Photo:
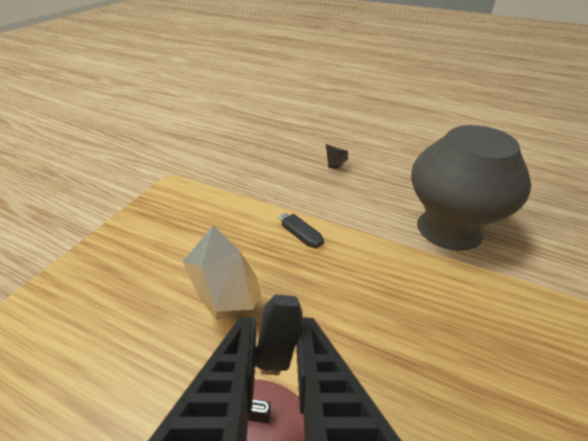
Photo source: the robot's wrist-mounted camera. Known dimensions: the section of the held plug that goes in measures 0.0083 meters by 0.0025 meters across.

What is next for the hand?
Tilt the held plug's tail end 8.4 deg left and 2.5 deg towards the camera, pivoting on its leading end. Turn it 9.4 deg clockwise, as seen from its tail end. Move the held plug 7 mm left and 4 mm away from the camera. Then push it straight in.
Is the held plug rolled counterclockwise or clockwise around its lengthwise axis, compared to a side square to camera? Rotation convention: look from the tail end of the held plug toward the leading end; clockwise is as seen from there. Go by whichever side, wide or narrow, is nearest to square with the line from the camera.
counterclockwise
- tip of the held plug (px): (270, 372)
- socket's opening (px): (256, 405)
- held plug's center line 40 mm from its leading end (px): (284, 305)
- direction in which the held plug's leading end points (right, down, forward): [-0.13, 0.78, 0.61]
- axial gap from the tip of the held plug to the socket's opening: 36 mm
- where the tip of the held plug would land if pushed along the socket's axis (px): (271, 412)
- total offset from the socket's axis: 8 mm
